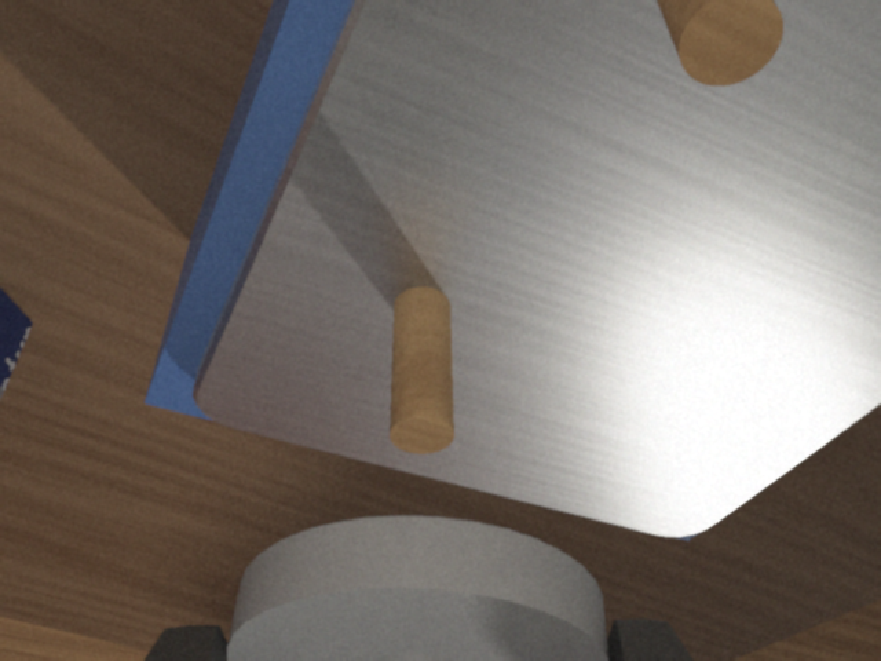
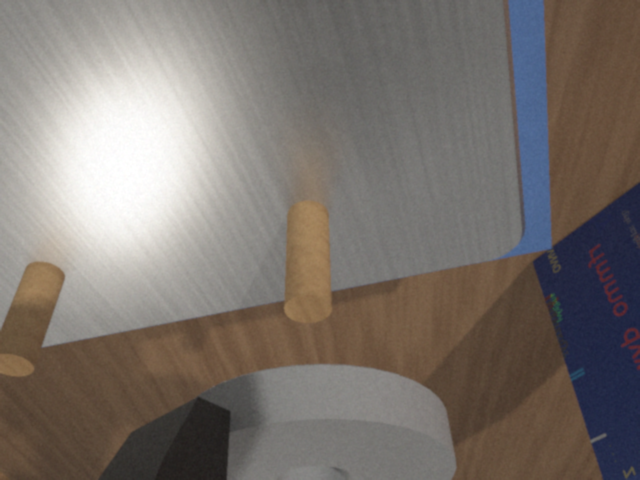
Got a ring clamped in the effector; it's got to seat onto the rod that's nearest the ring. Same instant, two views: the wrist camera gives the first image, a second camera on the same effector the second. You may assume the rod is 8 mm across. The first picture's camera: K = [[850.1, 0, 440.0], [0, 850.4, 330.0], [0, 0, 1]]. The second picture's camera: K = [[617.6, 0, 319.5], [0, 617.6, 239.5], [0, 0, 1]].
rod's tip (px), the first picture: x=421, y=435
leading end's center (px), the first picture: x=421, y=606
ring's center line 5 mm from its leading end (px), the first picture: x=418, y=653
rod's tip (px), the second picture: x=308, y=309
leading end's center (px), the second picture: x=312, y=430
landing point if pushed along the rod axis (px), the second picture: x=311, y=307
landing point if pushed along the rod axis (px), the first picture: x=421, y=439
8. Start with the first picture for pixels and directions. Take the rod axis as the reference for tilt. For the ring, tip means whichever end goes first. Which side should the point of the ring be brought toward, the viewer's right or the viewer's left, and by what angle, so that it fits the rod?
The viewer's left, 2.7°
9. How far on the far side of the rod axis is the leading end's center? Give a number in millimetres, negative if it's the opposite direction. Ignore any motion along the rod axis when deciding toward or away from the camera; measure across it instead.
0.8
